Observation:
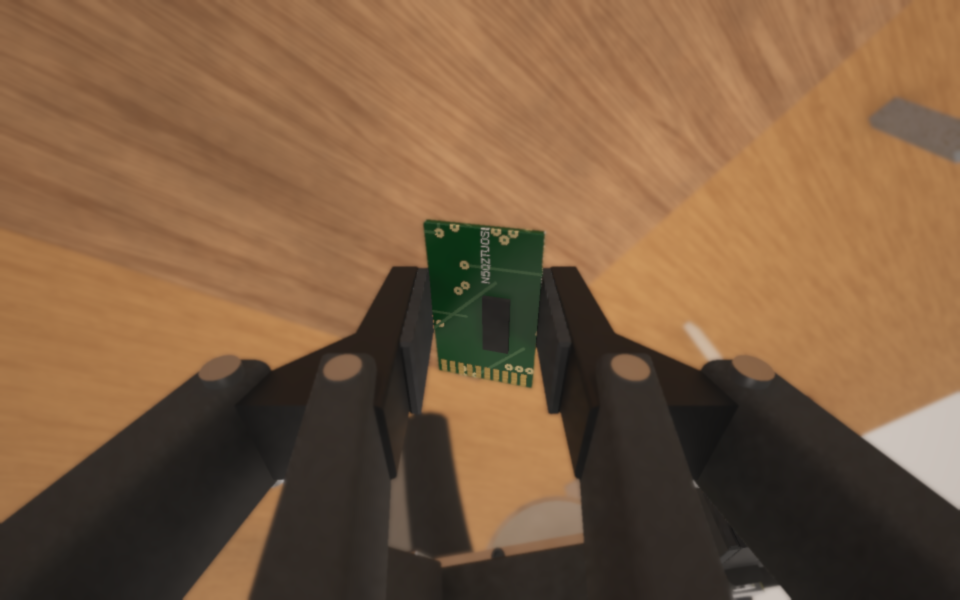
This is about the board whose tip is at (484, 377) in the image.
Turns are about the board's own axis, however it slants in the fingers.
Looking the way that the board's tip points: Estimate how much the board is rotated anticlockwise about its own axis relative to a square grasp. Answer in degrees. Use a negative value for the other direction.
-15.8

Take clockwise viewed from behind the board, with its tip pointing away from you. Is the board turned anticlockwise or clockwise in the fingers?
Clockwise

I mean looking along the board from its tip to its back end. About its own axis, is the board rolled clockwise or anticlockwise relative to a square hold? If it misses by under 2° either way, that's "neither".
Anticlockwise

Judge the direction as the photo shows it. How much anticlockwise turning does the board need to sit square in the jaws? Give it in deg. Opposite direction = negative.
15.8
